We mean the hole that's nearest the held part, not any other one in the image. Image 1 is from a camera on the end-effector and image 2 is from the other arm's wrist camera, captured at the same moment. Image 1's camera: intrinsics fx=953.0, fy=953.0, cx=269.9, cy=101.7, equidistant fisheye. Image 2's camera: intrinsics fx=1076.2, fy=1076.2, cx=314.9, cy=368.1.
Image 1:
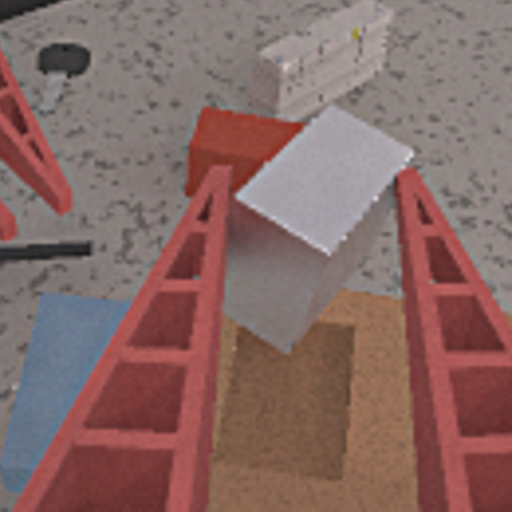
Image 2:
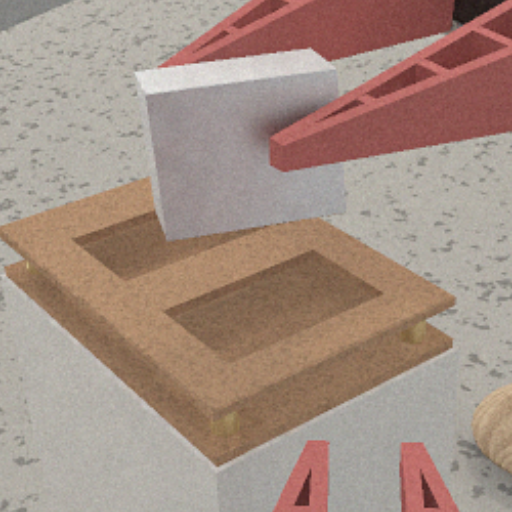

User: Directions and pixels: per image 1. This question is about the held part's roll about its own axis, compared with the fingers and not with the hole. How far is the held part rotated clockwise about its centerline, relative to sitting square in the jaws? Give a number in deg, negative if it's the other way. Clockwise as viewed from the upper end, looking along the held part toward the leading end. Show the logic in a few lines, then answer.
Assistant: Across its leading end, its midline runs from [251, 249] to [332, 299]
Square in the fingers, that would run from [243, 265] to [337, 282]
So it's rolled about 29° clockwise
So: 29
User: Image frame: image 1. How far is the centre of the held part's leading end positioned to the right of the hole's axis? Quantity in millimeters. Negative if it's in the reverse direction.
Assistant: -3.3
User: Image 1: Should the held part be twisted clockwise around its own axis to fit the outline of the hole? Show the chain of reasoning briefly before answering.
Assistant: Across its leading end, its midline runs from [251, 249] to [332, 299]
Matched to the hole, that would run from [244, 262] to [337, 286]
So it's rolled about 24° clockwise
So: no
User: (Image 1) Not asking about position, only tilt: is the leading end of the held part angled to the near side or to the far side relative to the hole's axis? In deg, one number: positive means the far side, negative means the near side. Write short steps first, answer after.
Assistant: Leading end at [291, 274]
20 mm back along its center line: [324, 188]
If it were straight, that would be at [307, 181]
The difference has a component of 2.4 px to the near side
At about 4.26 px/mm, that's 2.4 / 4.26 = 0.6 mm
Its upper end leans asin(0.6 / 20) = 2° that way, so its leading end points to the far side
So: 2
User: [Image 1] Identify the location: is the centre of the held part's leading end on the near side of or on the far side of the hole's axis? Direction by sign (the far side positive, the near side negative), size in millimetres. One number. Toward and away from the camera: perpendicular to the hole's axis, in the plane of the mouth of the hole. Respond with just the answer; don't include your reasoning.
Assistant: 6.5
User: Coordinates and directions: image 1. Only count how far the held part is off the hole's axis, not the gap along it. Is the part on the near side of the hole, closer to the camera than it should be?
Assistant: No
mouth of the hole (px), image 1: [289, 390]
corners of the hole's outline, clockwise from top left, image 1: [242, 308], [355, 326], [343, 481], [212, 461]
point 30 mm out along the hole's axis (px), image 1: [312, 271]
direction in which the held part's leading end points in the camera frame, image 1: [-0.23, 0.76, 0.60]
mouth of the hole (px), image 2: [274, 302]
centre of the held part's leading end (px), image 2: [248, 211]
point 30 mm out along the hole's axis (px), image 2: [267, 150]
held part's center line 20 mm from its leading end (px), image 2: [235, 91]
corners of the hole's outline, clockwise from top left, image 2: [162, 311], [312, 249], [384, 293], [229, 364]
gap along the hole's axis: 22.0 mm
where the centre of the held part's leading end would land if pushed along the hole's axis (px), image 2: [255, 322]
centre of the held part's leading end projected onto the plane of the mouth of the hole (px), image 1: [276, 358]
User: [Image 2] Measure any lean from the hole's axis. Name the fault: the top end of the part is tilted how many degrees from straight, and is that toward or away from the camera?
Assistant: 8 degrees away from the camera
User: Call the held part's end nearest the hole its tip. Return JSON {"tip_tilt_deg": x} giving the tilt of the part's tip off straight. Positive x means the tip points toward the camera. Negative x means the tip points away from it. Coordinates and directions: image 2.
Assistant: {"tip_tilt_deg": 8}
